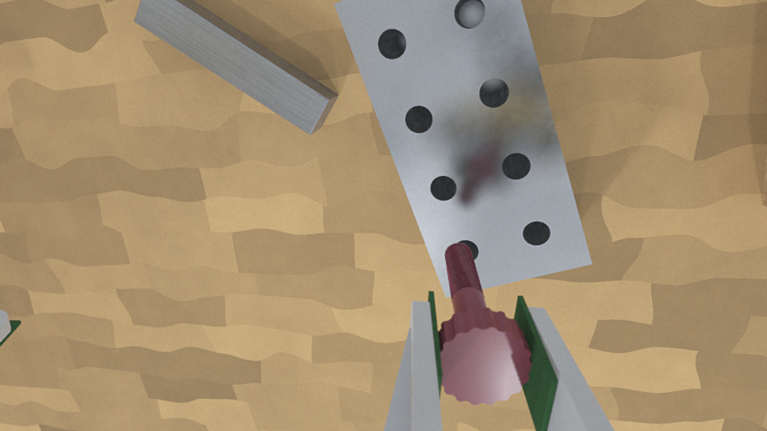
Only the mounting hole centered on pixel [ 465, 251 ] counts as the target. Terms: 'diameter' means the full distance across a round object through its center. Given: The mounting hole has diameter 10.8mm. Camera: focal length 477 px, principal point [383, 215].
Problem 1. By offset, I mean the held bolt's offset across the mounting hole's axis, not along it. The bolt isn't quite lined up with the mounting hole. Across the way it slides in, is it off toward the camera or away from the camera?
toward

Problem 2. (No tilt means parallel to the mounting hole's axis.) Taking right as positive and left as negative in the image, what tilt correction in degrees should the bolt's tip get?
8.7°

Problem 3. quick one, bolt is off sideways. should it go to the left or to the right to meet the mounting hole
to the right

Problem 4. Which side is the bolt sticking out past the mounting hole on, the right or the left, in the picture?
left
